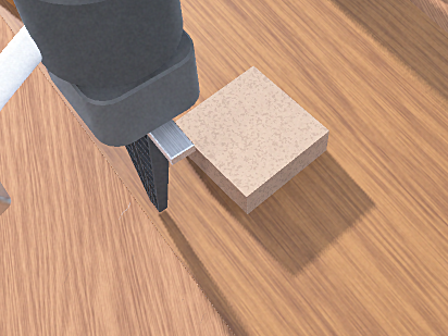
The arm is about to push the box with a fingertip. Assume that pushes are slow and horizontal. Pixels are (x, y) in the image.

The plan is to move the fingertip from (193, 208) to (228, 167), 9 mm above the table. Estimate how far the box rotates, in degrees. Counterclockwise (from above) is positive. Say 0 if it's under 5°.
0
